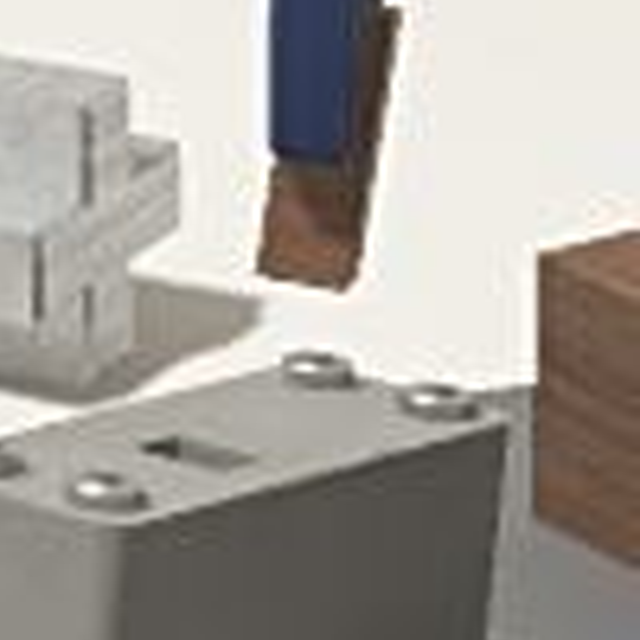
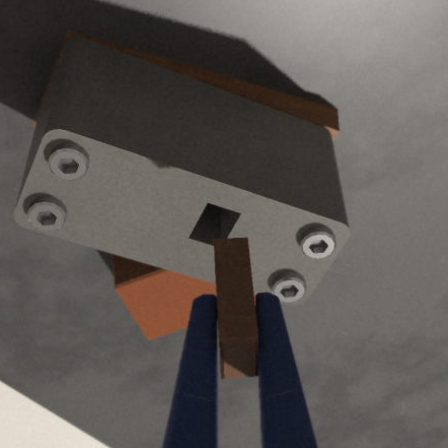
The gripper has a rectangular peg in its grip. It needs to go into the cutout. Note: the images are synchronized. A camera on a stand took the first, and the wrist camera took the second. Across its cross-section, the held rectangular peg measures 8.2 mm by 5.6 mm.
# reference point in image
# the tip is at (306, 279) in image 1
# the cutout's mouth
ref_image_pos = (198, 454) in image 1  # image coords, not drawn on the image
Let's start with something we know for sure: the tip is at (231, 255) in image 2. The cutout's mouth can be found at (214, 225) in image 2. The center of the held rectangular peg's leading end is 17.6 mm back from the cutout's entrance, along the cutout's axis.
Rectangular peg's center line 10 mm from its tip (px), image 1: (324, 168)
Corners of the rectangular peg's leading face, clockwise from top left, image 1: (269, 264), (352, 280), (343, 294), (259, 277)
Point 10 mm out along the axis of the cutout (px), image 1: (208, 343)
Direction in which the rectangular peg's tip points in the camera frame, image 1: [-0.08, 0.95, 0.29]
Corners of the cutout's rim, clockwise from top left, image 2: (207, 202), (241, 213), (221, 248), (188, 238)
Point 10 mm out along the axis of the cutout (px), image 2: (215, 261)
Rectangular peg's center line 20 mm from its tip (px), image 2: (237, 338)
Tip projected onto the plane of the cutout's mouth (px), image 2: (228, 191)
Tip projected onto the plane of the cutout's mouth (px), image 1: (287, 475)

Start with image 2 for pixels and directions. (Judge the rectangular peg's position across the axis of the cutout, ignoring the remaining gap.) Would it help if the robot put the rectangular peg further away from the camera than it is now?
Yes

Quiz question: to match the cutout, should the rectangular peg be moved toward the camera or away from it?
Away from it

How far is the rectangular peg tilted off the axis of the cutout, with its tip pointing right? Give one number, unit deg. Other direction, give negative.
-2

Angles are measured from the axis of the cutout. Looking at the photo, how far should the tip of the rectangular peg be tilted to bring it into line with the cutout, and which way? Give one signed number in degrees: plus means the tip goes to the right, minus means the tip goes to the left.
2°

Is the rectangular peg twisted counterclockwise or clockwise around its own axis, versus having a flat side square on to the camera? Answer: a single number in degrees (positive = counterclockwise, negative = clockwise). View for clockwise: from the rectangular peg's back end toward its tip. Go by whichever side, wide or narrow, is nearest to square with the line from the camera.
-2

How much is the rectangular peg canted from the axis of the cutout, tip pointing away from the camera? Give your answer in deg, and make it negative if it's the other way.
4

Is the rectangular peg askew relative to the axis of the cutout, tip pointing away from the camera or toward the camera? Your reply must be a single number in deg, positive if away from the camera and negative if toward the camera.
4

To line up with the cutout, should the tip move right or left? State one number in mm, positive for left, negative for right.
2.8

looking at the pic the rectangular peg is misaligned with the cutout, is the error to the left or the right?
to the right

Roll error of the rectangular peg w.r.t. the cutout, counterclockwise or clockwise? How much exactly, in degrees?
Counterclockwise, 25 deg

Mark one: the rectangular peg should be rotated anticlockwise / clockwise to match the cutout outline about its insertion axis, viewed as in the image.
clockwise

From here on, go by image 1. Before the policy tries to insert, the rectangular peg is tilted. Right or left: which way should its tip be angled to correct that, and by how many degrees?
Right, 3 degrees

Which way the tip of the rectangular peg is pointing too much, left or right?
It points too much to the left.
